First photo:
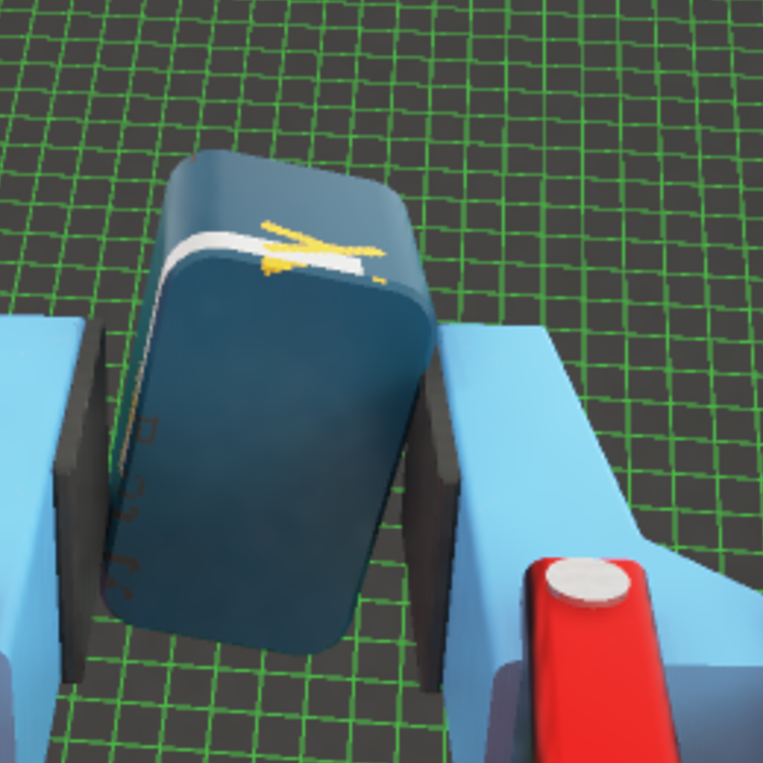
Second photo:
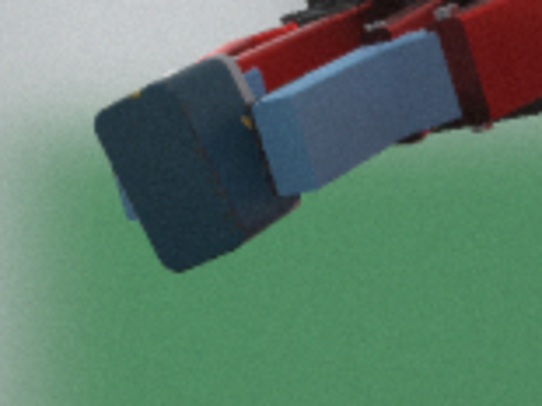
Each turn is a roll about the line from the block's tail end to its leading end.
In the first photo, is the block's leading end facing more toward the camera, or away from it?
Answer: Away

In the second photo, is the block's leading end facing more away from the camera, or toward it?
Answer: Toward

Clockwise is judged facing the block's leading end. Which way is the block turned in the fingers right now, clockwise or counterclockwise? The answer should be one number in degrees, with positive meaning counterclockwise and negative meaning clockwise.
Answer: 12

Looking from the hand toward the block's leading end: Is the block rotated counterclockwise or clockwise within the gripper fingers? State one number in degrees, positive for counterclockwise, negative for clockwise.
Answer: -12
